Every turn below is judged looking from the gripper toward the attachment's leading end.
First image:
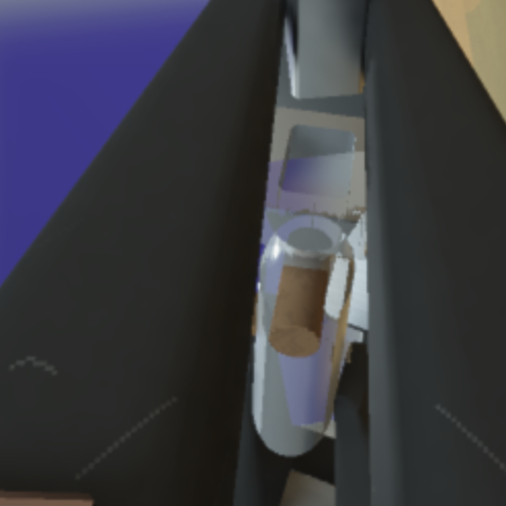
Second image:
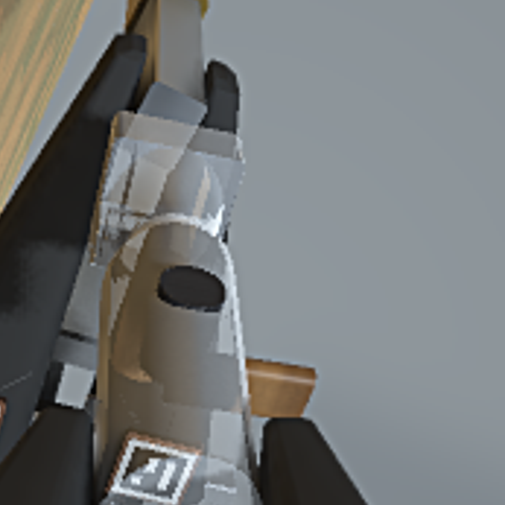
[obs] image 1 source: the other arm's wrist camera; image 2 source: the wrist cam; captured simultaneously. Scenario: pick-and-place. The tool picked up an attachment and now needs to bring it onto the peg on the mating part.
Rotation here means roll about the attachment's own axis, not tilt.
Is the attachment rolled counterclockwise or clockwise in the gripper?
Clockwise
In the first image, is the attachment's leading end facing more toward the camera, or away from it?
Toward
